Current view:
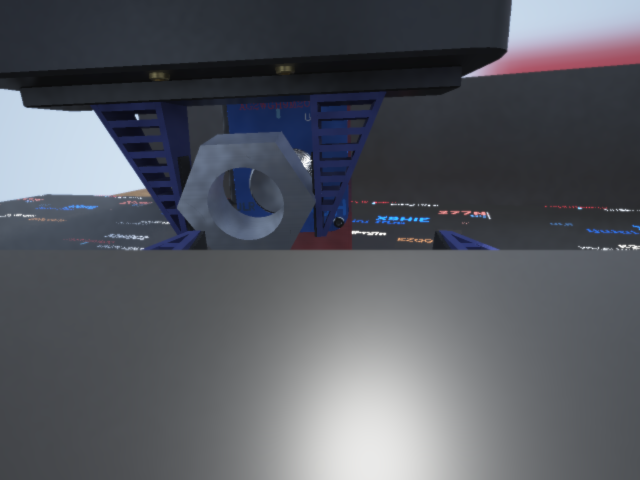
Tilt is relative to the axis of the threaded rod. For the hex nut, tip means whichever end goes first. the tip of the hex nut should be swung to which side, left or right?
right
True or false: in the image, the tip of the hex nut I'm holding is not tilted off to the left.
False
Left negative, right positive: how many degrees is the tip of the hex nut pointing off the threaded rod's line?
-3.3°
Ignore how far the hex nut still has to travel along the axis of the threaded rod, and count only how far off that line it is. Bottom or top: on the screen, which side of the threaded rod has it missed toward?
top
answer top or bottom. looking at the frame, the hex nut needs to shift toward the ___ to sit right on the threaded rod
bottom
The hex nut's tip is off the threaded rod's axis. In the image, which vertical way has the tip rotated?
Up
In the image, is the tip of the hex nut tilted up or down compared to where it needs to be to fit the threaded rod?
up
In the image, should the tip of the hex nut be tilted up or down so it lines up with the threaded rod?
down
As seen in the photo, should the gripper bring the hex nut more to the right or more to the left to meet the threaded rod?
It should bring it more to the right.
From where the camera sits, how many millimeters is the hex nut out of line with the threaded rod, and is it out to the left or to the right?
7 mm, to the left
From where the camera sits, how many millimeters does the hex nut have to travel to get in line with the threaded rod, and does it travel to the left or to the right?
7 mm, to the right
